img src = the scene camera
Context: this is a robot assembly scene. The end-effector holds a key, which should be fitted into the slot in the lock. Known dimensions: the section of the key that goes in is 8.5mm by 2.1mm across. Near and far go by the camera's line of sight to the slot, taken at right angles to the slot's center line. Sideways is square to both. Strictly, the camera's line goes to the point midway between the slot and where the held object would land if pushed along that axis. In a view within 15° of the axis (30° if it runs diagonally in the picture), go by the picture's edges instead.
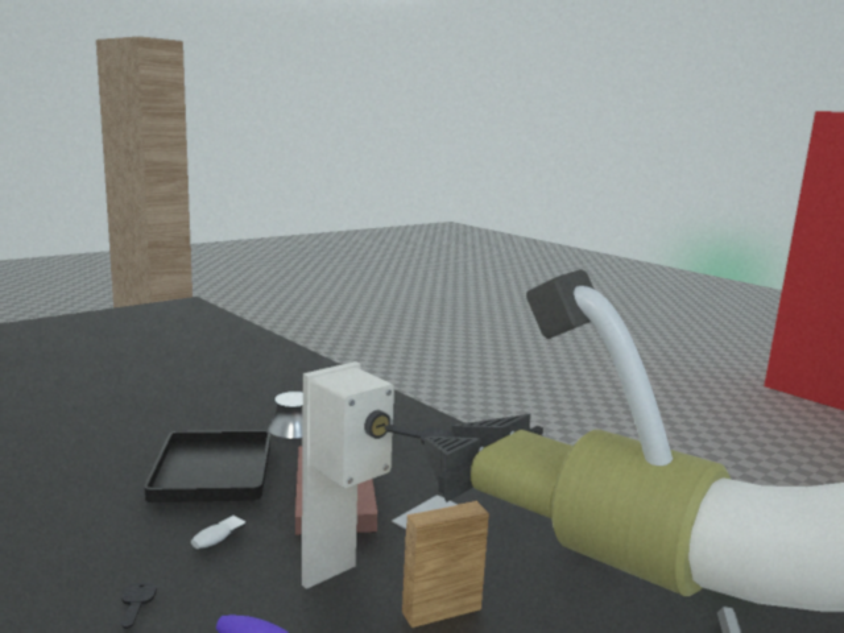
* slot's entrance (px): (380, 425)
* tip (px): (384, 427)
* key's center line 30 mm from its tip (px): (425, 435)
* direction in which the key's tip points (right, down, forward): [-0.97, -0.17, 0.19]
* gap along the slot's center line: 7.3 mm
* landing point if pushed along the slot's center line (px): (378, 423)
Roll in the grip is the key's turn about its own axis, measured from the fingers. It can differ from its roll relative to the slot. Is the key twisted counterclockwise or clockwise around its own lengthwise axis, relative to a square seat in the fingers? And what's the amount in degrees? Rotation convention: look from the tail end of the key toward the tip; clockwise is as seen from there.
Unclear from this view: somewhere between 22° clockwise and 16° counterclockwise. I'd look again from closer, or from another side.
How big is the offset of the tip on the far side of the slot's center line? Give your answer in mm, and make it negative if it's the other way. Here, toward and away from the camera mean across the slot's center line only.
-2.8
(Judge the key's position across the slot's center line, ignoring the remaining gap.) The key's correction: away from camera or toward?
Away from the camera.
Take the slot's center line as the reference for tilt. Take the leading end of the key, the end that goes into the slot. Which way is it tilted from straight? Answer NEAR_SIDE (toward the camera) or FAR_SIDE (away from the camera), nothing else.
NEAR_SIDE
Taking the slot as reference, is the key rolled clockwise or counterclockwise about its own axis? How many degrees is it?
Hard to tell from this view: somewhere between 13° clockwise and 25° counterclockwise. A closer look or another angle would help.
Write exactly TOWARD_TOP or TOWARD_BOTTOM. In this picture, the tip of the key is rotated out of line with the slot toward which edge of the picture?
TOWARD_BOTTOM
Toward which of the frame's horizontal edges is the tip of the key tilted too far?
Toward the bottom edge
